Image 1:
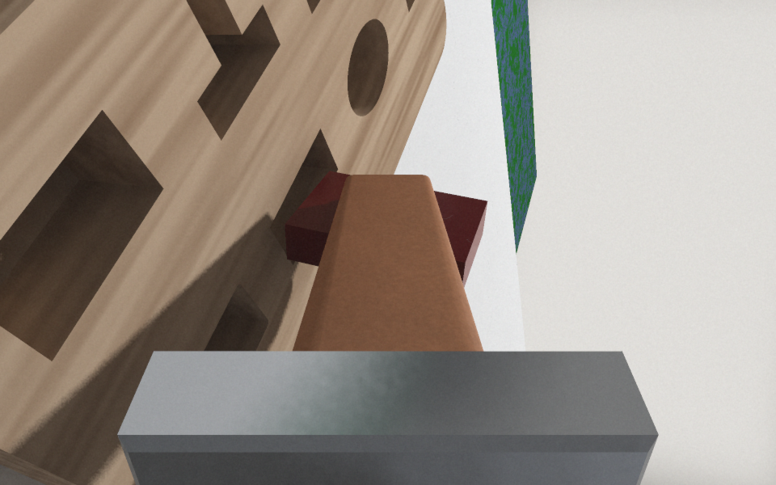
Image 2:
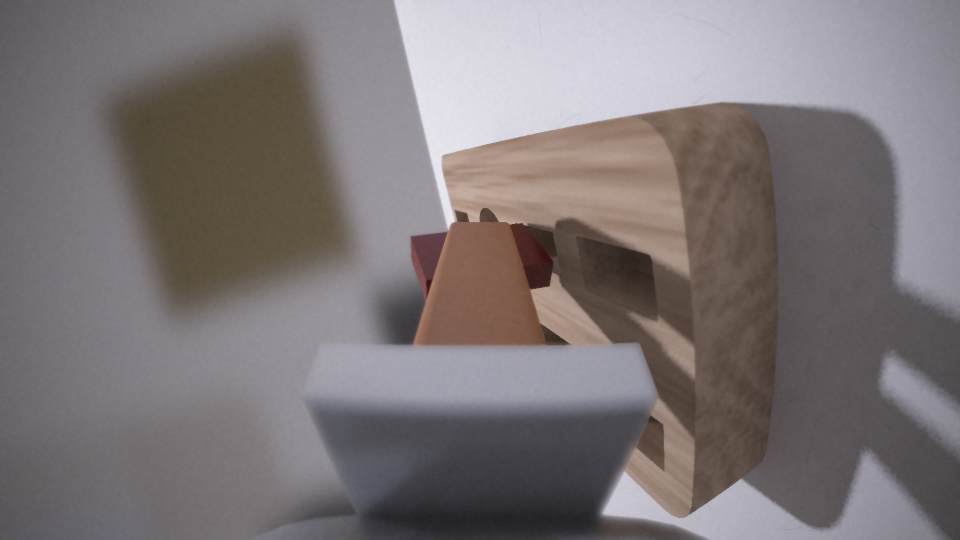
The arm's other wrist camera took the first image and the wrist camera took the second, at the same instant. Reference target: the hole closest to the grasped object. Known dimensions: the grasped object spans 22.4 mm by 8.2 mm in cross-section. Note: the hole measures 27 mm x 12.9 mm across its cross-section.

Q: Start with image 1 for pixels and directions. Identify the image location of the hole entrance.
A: [307, 195]
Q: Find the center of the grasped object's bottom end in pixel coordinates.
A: [309, 212]
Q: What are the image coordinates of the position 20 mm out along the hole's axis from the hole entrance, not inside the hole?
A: [395, 204]
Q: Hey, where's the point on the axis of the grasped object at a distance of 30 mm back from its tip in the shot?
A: [452, 242]
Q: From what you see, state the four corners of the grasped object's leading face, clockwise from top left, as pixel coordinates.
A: [329, 170], [329, 203], [286, 259], [284, 223]
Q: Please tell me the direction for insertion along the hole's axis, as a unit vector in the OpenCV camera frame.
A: [-0.92, -0.11, 0.36]
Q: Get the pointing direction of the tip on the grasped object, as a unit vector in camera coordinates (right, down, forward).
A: [-0.95, -0.20, 0.23]
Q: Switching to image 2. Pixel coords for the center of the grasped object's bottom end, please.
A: [535, 253]
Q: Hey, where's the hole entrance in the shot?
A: [536, 247]
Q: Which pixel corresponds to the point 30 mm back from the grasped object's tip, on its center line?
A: [434, 267]
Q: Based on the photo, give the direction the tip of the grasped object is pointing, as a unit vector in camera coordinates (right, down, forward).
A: [0.95, -0.14, 0.27]
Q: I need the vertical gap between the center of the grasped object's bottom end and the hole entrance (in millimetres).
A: 2.5 mm
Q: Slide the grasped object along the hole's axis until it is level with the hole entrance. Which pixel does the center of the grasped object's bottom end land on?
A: [543, 250]
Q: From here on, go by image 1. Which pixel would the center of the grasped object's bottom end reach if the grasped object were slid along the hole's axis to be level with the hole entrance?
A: [298, 211]
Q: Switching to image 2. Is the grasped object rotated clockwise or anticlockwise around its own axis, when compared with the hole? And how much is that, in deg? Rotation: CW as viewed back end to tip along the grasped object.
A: Clockwise, 22°
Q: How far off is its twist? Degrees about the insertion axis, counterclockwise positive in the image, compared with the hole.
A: -22
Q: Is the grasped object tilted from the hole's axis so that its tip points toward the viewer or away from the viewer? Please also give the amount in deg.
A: Away, 2°
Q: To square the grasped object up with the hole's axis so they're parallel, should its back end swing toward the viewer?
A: No
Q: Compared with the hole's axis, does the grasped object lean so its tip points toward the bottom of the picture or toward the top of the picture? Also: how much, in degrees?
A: Down, 9°
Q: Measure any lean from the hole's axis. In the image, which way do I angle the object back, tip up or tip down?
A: Tip up
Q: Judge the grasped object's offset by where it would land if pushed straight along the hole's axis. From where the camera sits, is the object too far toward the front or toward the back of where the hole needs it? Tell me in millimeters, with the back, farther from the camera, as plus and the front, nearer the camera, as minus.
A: -4.3 mm
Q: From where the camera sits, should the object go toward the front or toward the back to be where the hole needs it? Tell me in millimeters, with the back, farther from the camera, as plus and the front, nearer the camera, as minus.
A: +4.3 mm
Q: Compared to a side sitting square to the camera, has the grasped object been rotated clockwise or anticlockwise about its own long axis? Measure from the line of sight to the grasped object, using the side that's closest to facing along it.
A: Clockwise
